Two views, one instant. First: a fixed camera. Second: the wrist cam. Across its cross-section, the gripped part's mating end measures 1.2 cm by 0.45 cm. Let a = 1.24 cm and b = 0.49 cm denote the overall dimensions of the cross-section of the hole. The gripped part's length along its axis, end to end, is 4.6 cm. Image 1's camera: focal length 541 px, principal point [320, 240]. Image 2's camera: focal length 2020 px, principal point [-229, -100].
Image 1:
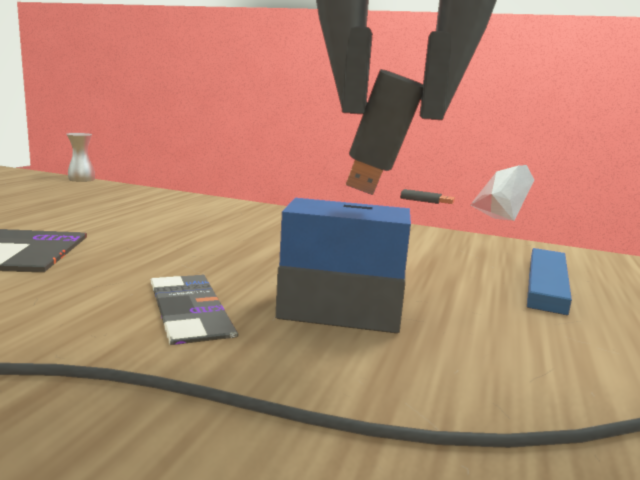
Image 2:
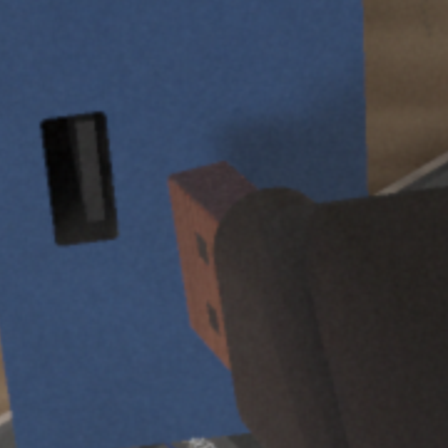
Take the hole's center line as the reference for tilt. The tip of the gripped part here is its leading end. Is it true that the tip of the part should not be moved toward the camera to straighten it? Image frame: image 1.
No

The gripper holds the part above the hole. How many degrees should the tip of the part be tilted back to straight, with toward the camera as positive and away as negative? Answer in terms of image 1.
+14°

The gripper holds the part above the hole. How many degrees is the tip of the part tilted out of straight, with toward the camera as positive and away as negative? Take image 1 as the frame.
-14°

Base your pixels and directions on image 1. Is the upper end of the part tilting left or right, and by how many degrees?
Right, 15 degrees

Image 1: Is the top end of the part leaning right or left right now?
Right

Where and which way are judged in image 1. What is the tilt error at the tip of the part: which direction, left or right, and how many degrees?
Left, 15°

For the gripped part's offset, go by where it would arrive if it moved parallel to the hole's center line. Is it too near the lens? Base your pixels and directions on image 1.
Yes
